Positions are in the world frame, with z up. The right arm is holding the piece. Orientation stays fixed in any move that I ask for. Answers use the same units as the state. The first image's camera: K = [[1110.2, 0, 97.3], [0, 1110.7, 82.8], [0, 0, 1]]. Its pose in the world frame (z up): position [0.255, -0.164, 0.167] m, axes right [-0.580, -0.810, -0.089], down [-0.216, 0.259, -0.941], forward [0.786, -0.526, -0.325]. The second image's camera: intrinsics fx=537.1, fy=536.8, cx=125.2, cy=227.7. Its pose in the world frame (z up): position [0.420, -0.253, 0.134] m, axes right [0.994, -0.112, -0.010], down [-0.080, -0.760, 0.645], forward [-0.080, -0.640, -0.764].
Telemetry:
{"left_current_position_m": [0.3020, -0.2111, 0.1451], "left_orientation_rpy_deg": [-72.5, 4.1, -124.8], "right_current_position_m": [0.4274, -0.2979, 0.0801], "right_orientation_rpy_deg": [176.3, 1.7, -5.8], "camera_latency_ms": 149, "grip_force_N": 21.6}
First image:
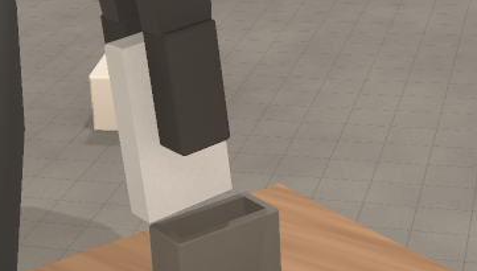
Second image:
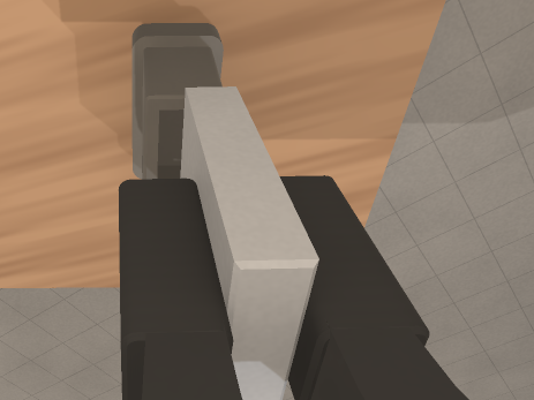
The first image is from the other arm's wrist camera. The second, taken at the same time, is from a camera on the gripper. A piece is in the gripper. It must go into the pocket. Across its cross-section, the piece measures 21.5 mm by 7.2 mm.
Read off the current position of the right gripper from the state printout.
[0.4274, -0.2979, 0.0801]

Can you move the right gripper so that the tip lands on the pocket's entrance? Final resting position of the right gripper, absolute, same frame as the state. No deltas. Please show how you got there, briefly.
Now at [0.4274, -0.2979, 0.0801]
Move by [-0.0036, -0.0056, -0.0041]
x: 0.4274 - 0.0036 = 0.4238
y: -0.2979 - 0.0056 = -0.3035
z: 0.0801 - 0.0041 = 0.0760
Answer: [0.4238, -0.3035, 0.0760]

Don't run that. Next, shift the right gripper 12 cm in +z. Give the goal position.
[0.4274, -0.2979, 0.2001]

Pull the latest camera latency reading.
149 ms
